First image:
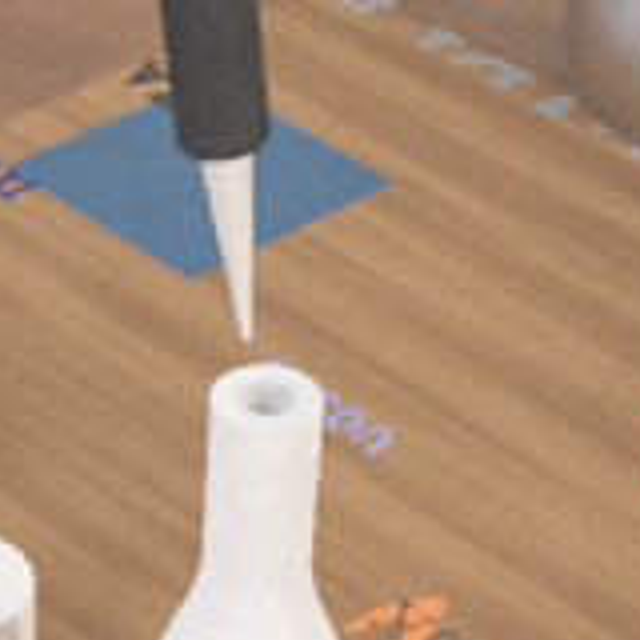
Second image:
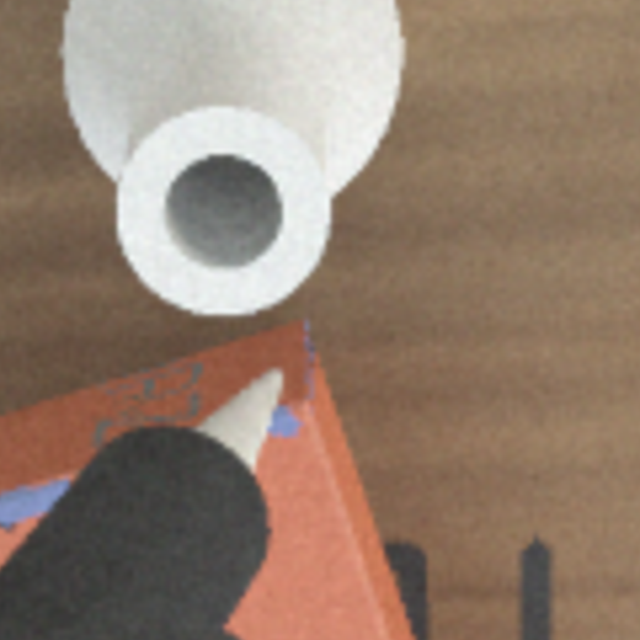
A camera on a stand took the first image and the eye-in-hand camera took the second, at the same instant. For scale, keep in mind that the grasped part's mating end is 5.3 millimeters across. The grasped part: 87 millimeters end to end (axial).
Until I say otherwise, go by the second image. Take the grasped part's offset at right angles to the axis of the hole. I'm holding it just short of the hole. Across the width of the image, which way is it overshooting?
To the right.
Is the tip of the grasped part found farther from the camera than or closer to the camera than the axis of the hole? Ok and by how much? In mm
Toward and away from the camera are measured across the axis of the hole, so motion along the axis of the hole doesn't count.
5.9 mm farther
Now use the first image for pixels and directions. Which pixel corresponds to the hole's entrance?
(267, 397)
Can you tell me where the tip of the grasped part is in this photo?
(247, 337)
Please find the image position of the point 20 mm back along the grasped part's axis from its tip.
(225, 146)
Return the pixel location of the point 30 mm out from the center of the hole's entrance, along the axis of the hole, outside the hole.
(283, 141)
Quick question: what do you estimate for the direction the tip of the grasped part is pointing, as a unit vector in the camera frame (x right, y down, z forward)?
[0.13, 0.81, 0.57]
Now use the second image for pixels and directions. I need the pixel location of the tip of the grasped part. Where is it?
(274, 379)
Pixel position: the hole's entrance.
(223, 212)
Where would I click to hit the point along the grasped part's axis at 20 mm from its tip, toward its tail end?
(176, 514)
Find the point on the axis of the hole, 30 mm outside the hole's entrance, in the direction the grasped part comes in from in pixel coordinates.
(213, 382)
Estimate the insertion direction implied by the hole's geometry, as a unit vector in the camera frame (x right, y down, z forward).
[0.02, -0.37, 0.93]
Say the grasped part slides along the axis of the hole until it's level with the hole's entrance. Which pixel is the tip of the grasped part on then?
(273, 316)
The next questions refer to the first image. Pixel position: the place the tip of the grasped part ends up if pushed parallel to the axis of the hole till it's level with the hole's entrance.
(241, 430)
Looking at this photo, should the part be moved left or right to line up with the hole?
It should be moved right.
